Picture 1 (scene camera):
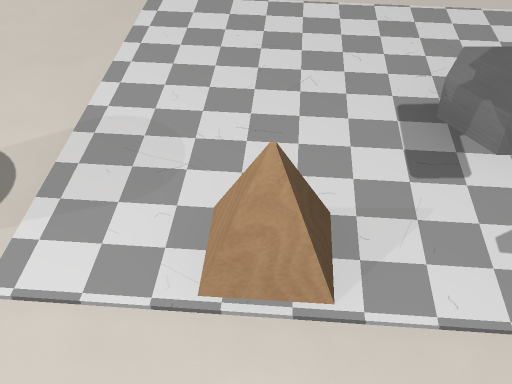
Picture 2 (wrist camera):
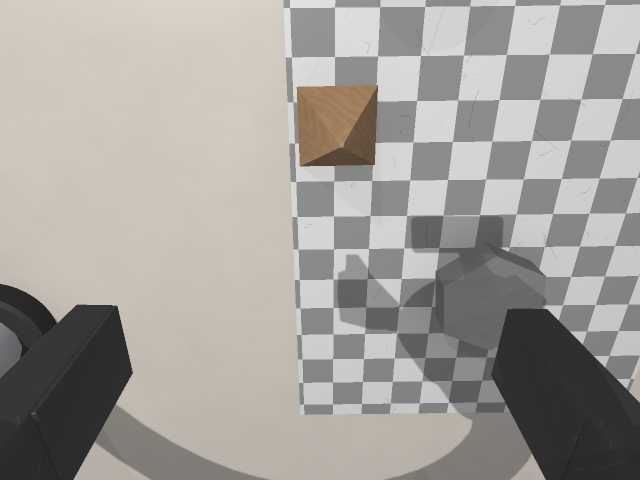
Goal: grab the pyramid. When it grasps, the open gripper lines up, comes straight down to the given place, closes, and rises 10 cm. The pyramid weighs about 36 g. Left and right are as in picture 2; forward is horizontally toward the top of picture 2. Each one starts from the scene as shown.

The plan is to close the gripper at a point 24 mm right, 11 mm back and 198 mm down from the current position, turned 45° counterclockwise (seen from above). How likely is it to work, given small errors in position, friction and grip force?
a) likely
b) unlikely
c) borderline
b

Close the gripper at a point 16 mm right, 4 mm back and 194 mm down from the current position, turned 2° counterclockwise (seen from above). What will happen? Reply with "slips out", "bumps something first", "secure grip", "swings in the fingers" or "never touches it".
secure grip

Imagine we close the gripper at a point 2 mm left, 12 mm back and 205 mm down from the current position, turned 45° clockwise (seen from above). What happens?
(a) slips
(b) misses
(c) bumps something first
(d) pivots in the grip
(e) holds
a

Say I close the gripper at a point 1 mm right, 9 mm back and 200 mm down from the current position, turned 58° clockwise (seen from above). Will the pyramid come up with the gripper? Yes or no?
No

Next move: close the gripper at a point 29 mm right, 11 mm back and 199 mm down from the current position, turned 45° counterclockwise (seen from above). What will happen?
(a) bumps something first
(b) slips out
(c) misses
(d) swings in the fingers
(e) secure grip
b

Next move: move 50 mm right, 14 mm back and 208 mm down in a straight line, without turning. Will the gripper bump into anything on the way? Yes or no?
Yes

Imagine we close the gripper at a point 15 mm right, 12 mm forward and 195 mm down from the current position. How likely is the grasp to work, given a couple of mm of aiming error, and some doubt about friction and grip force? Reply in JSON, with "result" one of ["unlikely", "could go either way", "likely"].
{"result": "likely"}
